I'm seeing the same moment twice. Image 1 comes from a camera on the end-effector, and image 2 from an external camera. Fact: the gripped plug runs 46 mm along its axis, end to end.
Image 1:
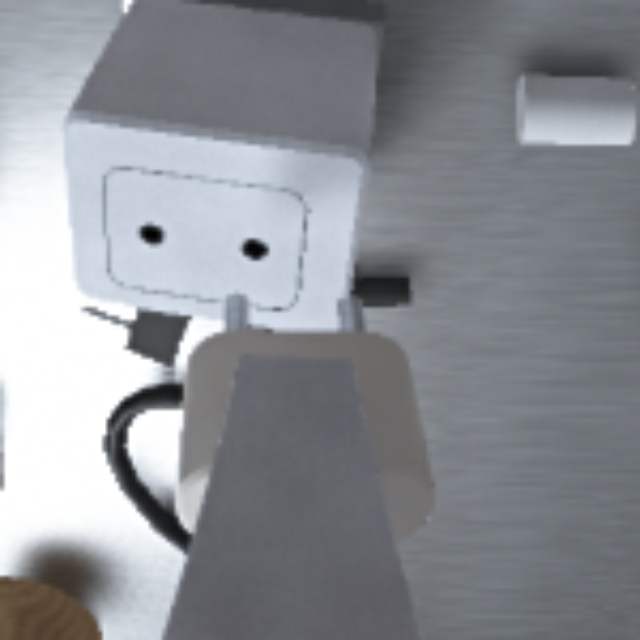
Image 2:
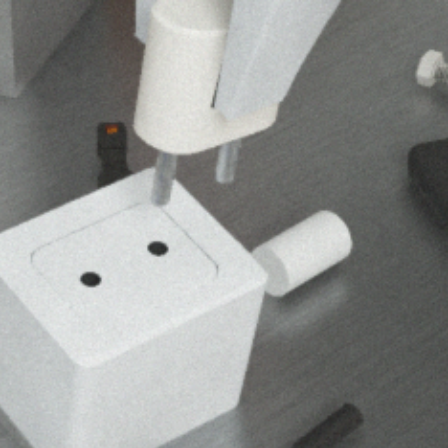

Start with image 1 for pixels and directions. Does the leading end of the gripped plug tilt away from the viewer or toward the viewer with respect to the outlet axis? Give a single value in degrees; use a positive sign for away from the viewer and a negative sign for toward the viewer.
7

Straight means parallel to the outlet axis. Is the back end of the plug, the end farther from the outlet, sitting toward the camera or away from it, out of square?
Toward the camera

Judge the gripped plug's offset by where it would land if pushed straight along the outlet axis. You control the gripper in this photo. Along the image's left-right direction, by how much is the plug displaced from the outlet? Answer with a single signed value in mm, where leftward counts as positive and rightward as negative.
-17.7 mm

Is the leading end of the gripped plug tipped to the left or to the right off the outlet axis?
left

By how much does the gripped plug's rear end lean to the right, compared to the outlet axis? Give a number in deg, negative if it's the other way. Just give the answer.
7

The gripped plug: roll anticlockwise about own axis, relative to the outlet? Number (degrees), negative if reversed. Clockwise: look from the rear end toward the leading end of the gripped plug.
2
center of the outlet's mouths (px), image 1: (203, 242)
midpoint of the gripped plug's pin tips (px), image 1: (293, 302)
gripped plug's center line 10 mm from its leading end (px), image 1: (295, 340)
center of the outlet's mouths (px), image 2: (124, 263)
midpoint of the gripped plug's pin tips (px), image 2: (191, 190)
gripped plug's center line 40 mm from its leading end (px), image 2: (222, 29)
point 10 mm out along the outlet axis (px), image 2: (128, 232)
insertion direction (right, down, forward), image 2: [-0.03, 0.60, 0.80]
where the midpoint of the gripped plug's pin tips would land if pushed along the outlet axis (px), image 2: (184, 232)
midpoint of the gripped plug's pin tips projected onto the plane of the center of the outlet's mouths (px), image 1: (301, 252)
